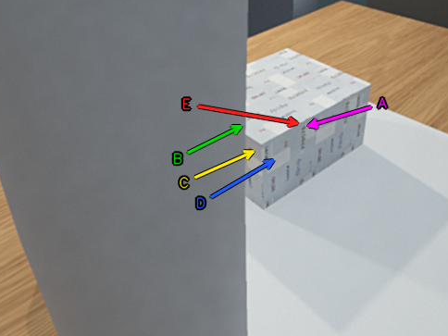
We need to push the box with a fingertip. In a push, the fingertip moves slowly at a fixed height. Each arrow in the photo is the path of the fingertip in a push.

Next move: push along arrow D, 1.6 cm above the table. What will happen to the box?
It slides, and turns counterclockwise by about 10° (seen from above).
